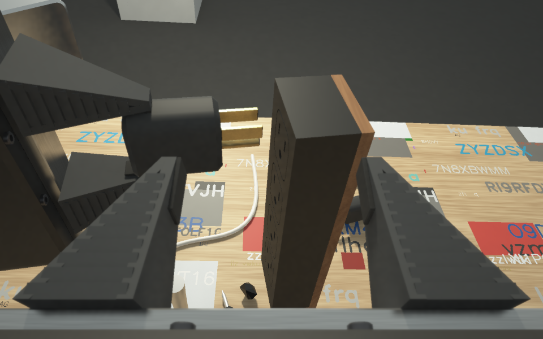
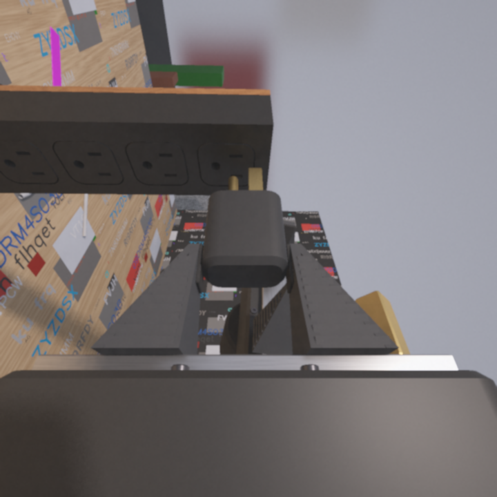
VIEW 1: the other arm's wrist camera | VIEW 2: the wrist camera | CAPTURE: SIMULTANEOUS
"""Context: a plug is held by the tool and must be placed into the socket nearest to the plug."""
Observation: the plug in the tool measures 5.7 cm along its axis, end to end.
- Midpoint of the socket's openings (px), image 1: [281, 145]
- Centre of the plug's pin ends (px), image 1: [259, 131]
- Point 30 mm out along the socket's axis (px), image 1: [218, 150]
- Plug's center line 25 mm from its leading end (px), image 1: [204, 135]
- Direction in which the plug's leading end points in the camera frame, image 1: [0.98, -0.09, 0.17]
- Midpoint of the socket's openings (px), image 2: [226, 166]
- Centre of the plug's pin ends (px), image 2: [244, 179]
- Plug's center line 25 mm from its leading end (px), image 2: [244, 215]
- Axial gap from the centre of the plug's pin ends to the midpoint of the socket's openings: 10.7 mm
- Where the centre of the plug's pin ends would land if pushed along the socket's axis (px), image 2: [244, 165]
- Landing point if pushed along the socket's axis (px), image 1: [282, 129]
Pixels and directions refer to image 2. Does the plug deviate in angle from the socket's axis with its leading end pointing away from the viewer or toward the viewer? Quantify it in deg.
0°
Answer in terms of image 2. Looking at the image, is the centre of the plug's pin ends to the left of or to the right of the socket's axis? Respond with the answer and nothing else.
Right
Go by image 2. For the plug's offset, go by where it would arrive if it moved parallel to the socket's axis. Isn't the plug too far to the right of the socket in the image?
Yes
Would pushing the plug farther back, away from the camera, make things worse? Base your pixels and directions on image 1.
No
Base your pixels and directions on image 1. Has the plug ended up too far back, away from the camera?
No
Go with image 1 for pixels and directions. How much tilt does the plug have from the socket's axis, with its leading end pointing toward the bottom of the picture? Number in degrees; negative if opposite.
0
